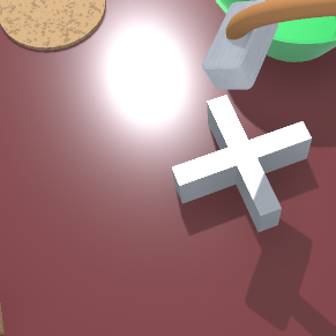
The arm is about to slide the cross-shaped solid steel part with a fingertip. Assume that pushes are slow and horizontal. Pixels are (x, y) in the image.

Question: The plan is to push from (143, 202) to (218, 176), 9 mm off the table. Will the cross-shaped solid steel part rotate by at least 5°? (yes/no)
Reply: no
